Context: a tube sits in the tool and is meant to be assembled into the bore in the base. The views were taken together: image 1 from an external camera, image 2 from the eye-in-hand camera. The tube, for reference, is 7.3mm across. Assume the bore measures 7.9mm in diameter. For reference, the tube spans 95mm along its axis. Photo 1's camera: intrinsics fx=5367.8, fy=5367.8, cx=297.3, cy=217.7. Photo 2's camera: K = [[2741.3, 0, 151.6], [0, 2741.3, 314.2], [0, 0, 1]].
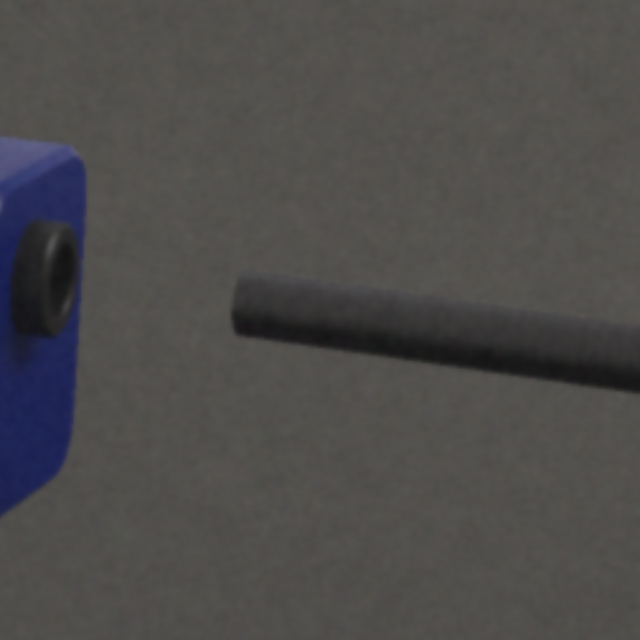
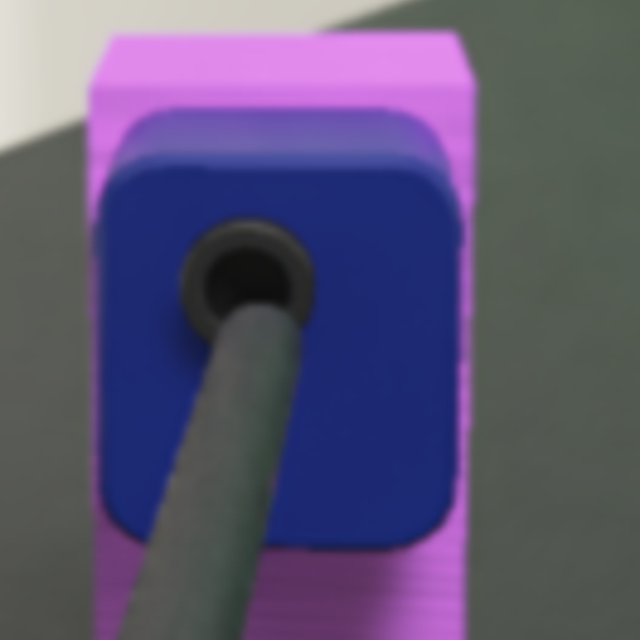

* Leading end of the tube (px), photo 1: [243, 302]
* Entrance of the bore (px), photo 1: [62, 281]
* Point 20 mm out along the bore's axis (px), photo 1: [240, 304]
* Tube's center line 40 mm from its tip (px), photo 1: [604, 353]
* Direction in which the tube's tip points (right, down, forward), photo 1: [-0.94, -0.13, 0.31]
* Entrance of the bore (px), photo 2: [247, 291]
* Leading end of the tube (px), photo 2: [260, 346]
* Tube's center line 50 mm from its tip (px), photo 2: [208, 535]
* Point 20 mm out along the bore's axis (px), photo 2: [242, 346]
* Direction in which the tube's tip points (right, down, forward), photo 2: [0.11, -0.24, 0.97]
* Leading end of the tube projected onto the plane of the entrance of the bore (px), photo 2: [263, 291]
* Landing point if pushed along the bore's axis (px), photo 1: [66, 279]
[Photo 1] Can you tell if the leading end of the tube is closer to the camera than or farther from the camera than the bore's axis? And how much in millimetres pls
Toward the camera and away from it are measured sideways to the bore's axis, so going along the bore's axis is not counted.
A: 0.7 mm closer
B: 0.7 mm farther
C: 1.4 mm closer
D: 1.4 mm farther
D
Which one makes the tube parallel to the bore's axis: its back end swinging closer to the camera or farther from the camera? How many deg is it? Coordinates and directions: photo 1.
Farther, 3.0°
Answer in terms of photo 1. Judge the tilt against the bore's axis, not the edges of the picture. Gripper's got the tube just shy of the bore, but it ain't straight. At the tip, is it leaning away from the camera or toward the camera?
Away
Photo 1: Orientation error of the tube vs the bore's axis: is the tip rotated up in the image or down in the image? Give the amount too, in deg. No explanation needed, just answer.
Up, 0.7°
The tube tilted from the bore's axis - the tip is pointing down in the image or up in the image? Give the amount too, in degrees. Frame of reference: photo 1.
Up, 0.7°
